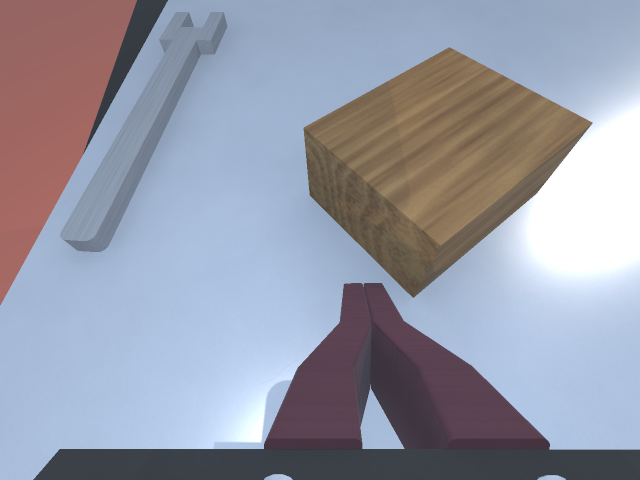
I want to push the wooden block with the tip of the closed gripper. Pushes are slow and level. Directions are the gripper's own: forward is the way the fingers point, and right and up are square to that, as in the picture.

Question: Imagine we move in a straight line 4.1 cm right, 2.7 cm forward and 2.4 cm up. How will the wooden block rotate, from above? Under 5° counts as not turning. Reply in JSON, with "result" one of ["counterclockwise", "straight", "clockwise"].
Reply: {"result": "counterclockwise"}

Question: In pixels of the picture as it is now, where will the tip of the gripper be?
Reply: (468, 217)

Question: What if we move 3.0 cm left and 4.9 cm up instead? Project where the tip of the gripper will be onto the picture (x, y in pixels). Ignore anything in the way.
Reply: (257, 154)
